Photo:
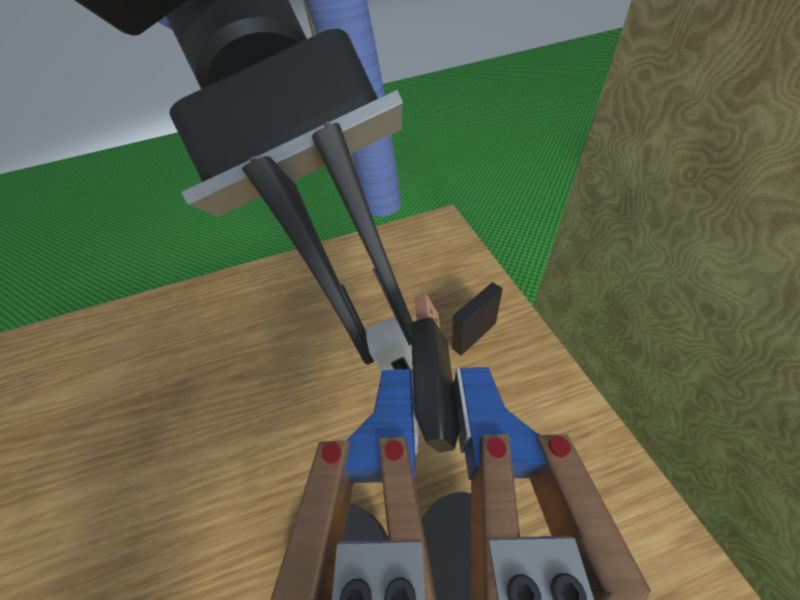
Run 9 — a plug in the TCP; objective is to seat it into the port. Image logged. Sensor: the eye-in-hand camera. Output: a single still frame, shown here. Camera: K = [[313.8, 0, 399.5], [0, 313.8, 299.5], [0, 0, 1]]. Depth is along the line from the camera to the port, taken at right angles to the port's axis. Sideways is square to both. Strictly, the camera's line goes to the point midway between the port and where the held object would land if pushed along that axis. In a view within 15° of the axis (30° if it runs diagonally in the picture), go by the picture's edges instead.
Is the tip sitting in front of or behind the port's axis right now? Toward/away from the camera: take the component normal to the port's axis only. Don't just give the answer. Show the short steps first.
Tip at (426, 305), port at (403, 370)
Gap along the axis ≈ 7.9 mm
Pushed straight in, it lands at (421, 296)
Its miss has a component of 59.9 px toward the viewer
Scale that way ≈ 2.04 px/mm
Offset = 59.9 / 2.04 = 29.4 mm
Final answer: In front
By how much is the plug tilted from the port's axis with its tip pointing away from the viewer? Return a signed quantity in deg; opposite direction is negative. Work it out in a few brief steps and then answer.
If it were straight, the plug would be seen about 31° from end-on
It's seen about 49° from end-on
Its back end leans 49 - 31 = 18° away from the viewer, so its tip points toward the viewer
Final answer: -18
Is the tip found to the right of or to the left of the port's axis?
Right
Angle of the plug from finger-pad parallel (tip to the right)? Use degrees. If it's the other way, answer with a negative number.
0
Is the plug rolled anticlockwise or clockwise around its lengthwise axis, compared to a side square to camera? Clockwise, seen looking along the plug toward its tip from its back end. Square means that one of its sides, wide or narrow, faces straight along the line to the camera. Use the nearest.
Anticlockwise
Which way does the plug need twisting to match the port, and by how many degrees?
Clockwise, 5°
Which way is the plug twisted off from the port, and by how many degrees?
Counterclockwise, 5°
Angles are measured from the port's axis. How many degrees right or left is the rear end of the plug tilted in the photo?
18° left.
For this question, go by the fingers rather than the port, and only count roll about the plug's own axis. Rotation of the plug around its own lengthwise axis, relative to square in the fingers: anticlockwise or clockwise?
Anticlockwise
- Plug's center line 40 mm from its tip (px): (437, 413)
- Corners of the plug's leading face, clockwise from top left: (414, 297), (426, 293), (438, 313), (426, 316)
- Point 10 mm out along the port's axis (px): (408, 386)
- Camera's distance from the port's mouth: 13.8 cm
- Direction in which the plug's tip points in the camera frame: [-0.02, -0.74, 0.67]
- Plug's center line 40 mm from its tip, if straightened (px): (470, 373)
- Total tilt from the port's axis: 25°
